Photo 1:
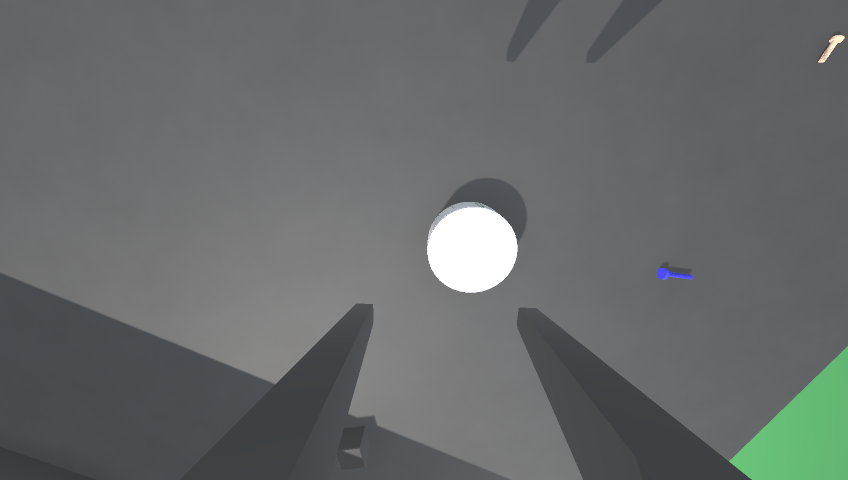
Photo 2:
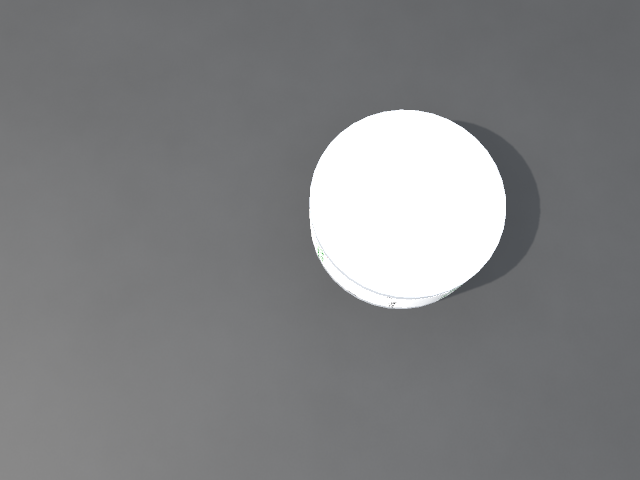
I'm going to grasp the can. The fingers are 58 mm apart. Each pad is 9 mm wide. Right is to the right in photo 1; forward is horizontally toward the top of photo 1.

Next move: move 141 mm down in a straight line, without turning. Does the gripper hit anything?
No
